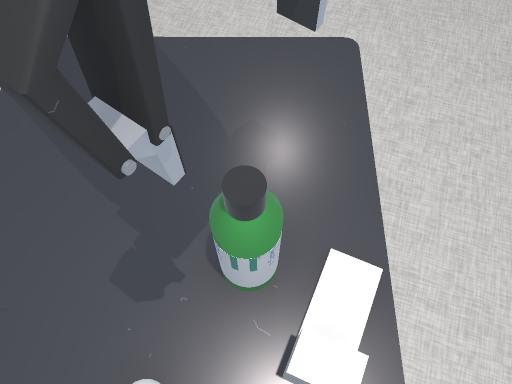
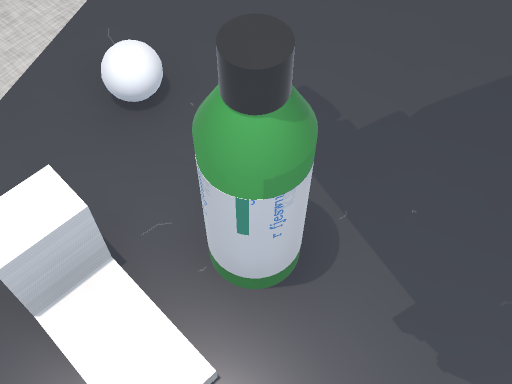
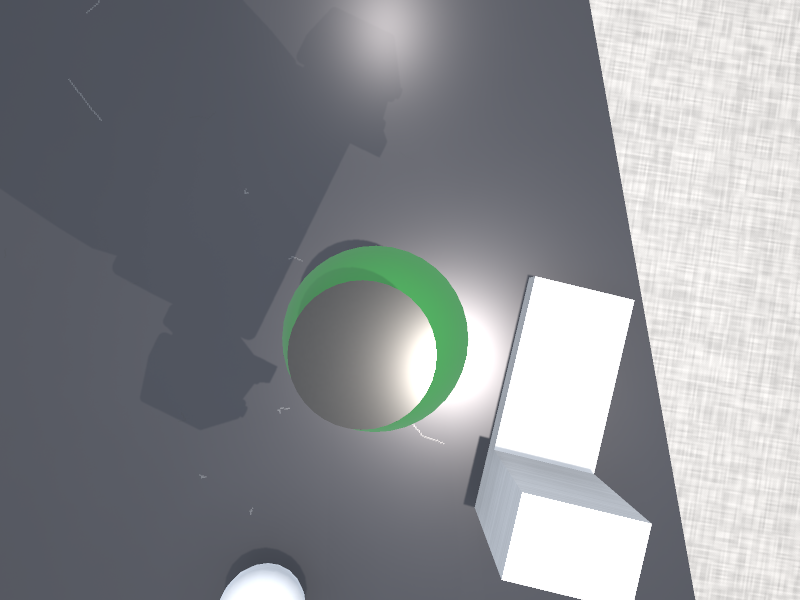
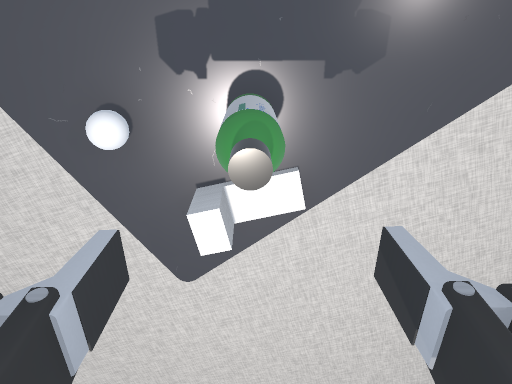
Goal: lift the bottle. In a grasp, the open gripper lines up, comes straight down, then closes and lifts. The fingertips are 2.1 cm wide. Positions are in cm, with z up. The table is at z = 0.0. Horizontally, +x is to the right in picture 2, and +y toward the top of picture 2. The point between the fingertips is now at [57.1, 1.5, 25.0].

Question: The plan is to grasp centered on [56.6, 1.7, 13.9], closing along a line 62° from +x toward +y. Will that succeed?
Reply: Yes.
